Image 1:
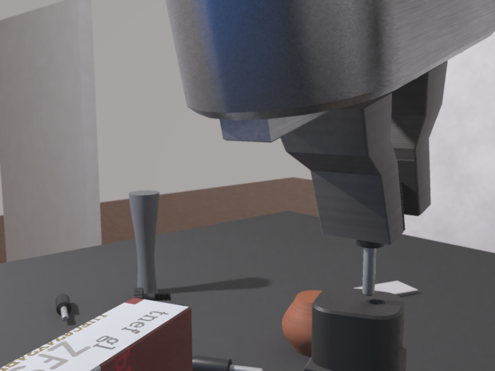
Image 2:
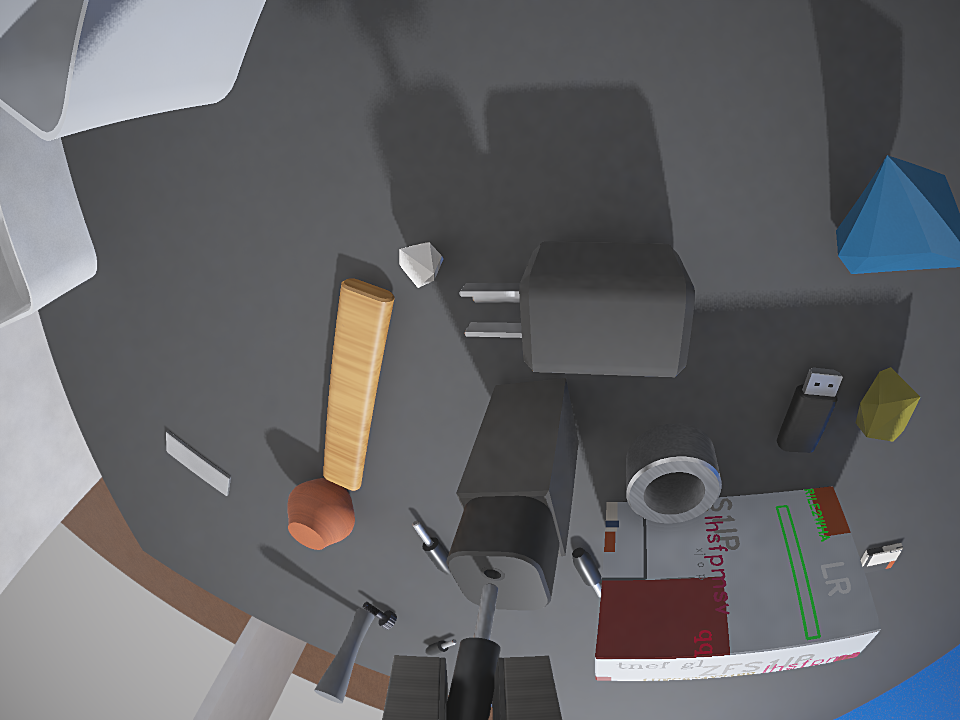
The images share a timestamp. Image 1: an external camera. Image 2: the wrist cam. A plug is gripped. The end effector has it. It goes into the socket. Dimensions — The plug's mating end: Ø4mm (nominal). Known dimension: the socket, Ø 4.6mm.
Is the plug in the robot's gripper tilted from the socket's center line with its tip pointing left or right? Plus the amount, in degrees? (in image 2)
4 degrees left

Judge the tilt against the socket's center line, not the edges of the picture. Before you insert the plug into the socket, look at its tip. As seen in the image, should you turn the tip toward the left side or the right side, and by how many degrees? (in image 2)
The right side, 4 degrees
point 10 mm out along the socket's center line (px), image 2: (484, 606)

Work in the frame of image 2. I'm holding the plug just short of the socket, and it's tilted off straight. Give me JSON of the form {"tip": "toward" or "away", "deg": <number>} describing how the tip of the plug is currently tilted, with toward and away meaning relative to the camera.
{"tip": "away", "deg": 3}

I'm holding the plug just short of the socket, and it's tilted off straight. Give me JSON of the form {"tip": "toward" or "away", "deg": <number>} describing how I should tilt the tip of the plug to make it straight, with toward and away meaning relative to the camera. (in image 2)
{"tip": "toward", "deg": 3}
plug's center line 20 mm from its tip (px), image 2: (478, 653)
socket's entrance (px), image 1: (375, 302)
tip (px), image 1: (368, 294)
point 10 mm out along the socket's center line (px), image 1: (376, 273)
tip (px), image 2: (491, 586)
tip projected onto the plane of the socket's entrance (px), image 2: (492, 579)
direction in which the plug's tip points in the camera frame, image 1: [0.01, 0.97, 0.23]
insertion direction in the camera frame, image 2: [0.23, -0.52, 0.83]
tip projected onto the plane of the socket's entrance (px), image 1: (368, 300)
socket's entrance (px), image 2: (492, 574)
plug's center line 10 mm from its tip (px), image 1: (369, 266)

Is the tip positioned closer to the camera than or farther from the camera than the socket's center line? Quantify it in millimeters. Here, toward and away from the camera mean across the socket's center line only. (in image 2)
2.6 mm farther

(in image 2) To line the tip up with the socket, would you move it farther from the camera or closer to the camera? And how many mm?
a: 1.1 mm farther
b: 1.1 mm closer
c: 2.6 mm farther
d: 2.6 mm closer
d

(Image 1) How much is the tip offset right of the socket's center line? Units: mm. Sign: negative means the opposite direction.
-2.5
